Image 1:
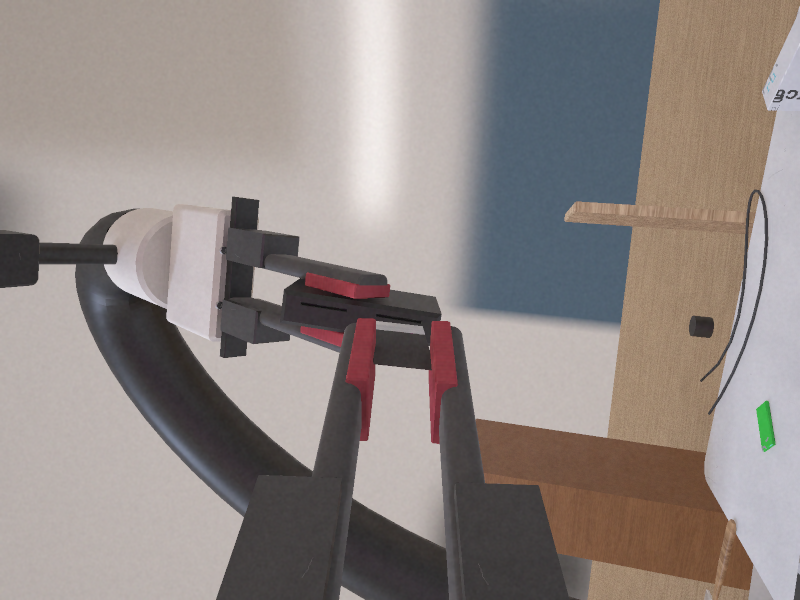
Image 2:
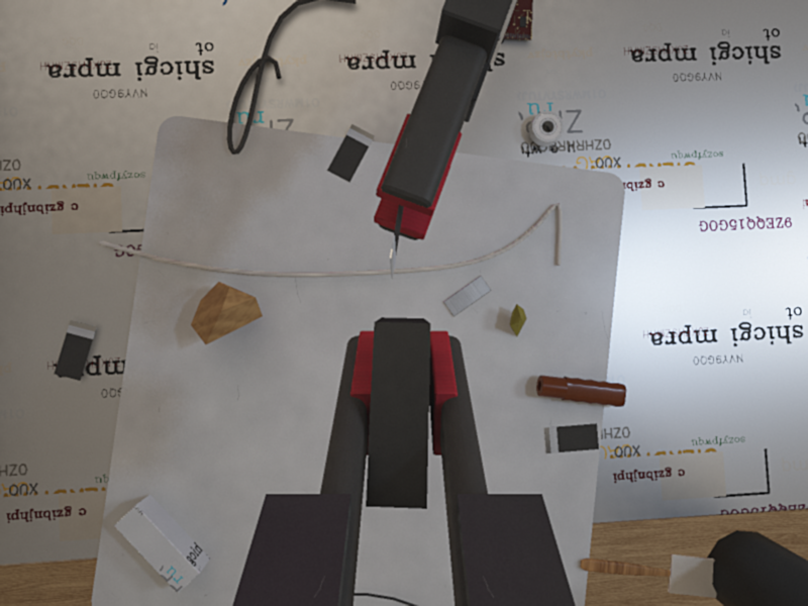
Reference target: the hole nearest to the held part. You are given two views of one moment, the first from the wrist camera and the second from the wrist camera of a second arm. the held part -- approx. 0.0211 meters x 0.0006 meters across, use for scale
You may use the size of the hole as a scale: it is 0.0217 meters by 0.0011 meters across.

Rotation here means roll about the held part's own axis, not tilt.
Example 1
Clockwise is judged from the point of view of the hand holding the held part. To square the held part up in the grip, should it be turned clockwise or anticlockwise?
Anticlockwise

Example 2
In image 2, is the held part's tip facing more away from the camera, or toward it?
Toward

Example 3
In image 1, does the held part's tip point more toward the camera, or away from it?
Away
